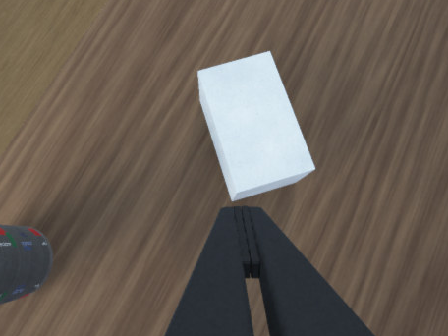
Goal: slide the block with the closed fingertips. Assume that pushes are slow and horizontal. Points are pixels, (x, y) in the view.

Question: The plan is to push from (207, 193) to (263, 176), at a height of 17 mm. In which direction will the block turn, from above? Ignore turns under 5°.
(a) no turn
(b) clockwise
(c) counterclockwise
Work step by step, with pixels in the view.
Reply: In the view, it goes mostly right.
The center of mass is at (249, 130). Projected to the push's height, it's at (248, 134).
The push's line passes below the center of mass.
Pushing right, below the center of mass, turns it counterclockwise.
Answer: c
